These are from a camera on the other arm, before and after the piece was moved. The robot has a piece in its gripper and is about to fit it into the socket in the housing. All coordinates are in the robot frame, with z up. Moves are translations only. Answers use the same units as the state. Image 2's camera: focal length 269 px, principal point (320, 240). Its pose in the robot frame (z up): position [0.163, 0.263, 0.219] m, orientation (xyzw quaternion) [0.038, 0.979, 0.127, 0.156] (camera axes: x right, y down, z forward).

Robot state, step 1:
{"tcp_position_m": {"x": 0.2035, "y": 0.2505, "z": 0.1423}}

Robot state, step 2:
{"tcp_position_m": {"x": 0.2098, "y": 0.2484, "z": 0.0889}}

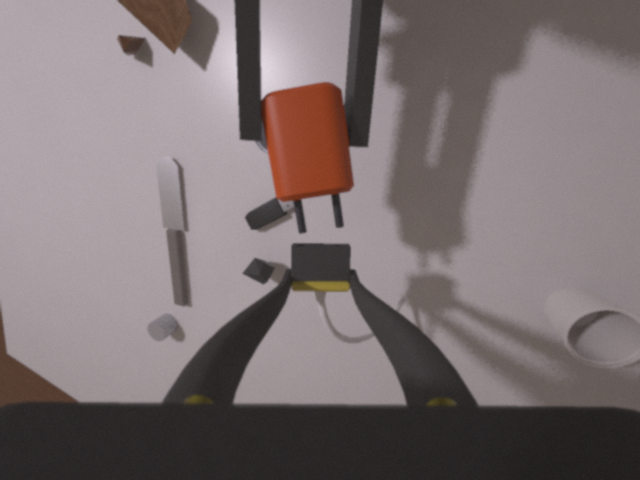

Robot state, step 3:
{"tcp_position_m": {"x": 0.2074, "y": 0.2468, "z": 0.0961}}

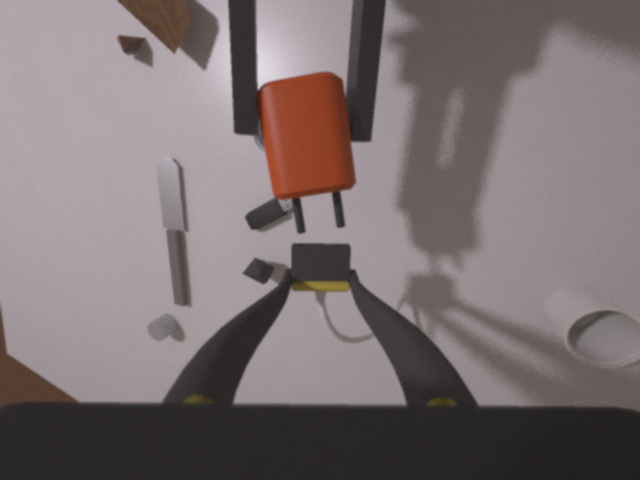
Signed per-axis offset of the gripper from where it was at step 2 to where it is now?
{"x": -0.0024, "y": -0.0016, "z": 0.0072}

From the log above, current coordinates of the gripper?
{"x": 0.2074, "y": 0.2468, "z": 0.0961}

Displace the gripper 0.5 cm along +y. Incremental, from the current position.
{"x": 0.0000, "y": 0.0050, "z": 0.0000}
